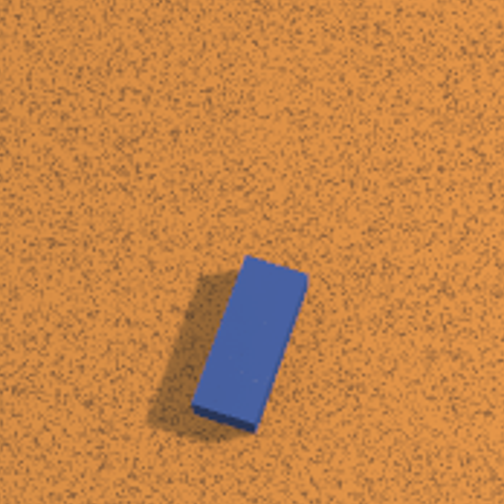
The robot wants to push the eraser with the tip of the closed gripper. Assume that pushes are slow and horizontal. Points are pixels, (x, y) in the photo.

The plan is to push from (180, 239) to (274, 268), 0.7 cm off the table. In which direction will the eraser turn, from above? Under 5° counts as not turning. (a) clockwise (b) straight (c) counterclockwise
a
